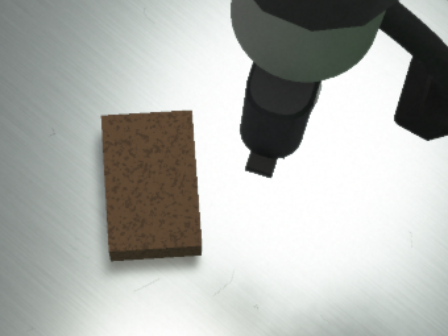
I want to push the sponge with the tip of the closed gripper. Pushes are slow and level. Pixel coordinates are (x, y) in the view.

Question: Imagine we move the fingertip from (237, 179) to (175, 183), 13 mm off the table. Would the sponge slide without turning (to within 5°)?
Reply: Yes.
